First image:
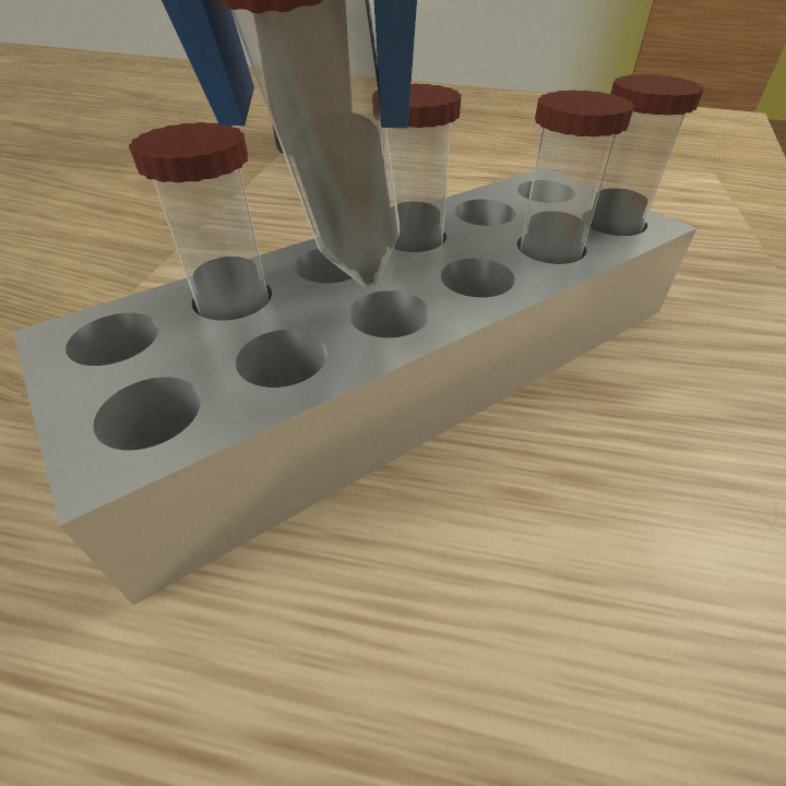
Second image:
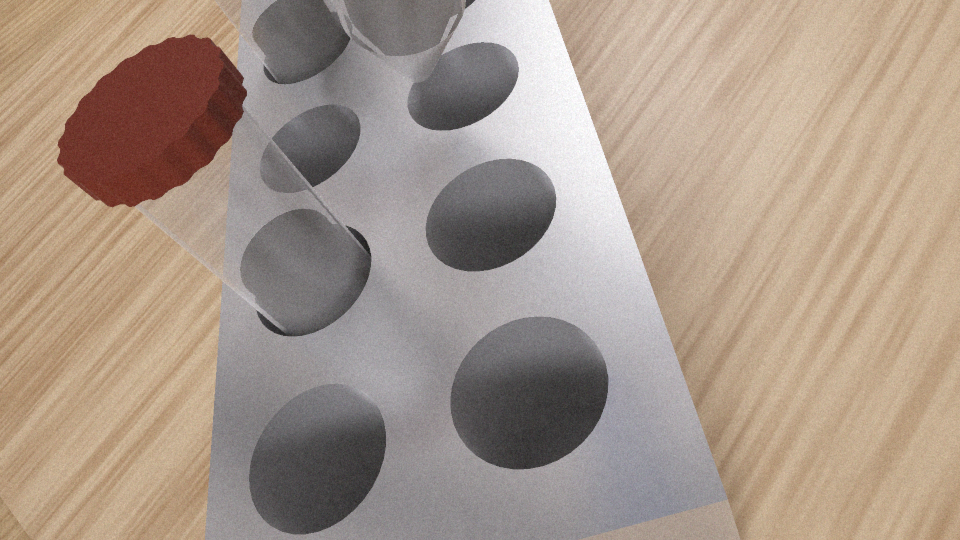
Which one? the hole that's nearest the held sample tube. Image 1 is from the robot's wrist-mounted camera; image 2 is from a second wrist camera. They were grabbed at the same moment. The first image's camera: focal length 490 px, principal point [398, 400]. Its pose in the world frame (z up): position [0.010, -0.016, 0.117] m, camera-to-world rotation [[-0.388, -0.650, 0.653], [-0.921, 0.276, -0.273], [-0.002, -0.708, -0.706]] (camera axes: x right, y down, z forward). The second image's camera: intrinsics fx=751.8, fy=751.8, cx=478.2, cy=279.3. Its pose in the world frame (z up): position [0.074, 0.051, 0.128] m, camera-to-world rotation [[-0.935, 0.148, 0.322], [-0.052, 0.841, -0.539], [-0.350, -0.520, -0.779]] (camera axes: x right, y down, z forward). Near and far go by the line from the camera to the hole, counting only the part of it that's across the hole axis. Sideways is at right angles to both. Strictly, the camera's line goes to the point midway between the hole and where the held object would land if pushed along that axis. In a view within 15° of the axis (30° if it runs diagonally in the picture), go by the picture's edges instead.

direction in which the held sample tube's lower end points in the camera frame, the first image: [0.10, 0.40, 0.91]
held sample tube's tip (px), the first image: [369, 279]
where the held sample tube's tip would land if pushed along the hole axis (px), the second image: [436, 104]
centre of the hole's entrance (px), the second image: [461, 85]
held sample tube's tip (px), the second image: [417, 70]
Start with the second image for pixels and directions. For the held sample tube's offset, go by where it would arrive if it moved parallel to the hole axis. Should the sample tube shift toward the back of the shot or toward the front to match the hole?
Toward the back
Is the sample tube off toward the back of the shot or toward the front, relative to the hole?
Toward the front
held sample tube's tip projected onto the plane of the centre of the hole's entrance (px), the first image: [370, 306]
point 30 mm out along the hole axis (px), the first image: [387, 209]
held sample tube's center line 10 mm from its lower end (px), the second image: [409, 35]
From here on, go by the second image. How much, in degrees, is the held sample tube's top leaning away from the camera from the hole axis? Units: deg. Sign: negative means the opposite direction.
-20
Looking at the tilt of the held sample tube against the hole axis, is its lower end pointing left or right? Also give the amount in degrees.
10° left
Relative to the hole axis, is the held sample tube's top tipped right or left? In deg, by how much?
10° right
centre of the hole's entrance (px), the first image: [389, 312]
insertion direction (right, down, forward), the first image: [0.00, 0.71, 0.71]
